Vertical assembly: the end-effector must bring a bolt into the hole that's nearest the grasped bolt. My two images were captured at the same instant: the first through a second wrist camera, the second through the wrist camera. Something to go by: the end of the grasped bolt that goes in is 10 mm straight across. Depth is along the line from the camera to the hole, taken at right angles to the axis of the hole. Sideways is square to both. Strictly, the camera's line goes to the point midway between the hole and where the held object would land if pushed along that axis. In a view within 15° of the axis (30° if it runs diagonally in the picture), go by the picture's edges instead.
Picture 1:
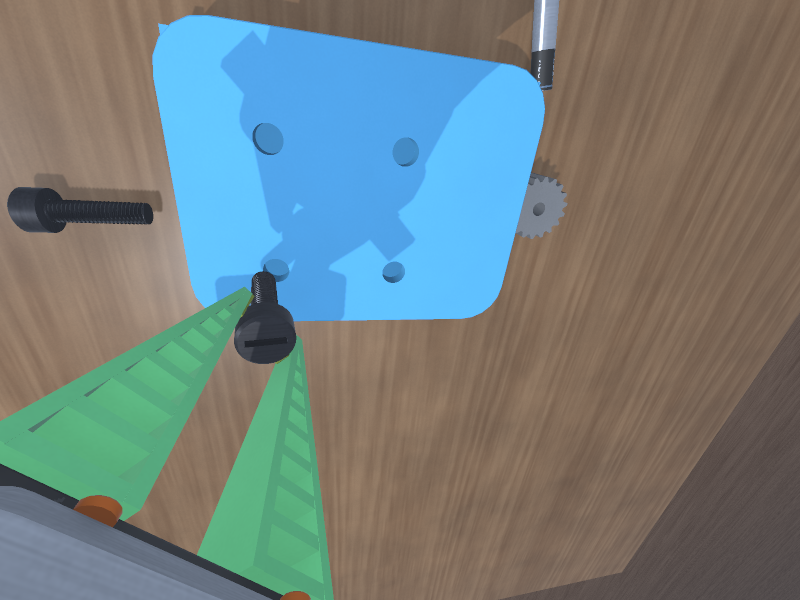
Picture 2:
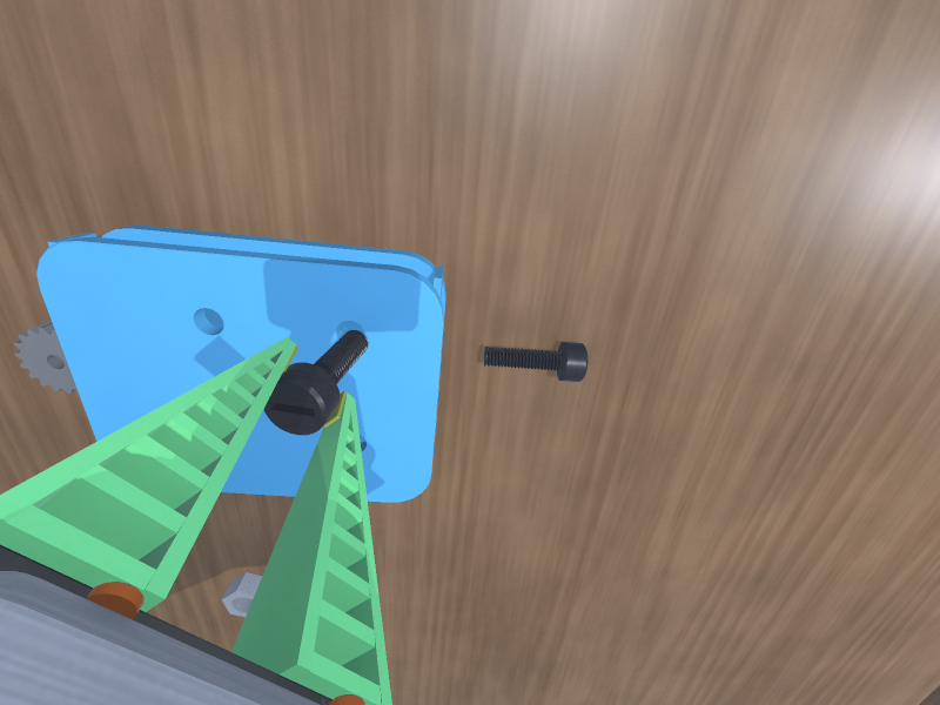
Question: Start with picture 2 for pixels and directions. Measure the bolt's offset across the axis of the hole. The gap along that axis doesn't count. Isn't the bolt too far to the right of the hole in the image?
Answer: Yes
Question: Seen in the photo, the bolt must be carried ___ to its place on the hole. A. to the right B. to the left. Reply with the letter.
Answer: B
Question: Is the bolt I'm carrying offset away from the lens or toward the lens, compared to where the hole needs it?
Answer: It's offset toward the lens.
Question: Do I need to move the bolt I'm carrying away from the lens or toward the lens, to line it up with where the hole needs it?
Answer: I need to move it away from the lens.
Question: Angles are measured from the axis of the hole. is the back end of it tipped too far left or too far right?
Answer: left
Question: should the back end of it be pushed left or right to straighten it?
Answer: right
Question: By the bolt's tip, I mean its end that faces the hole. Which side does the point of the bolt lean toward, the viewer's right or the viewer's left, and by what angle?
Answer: The viewer's right, 8°
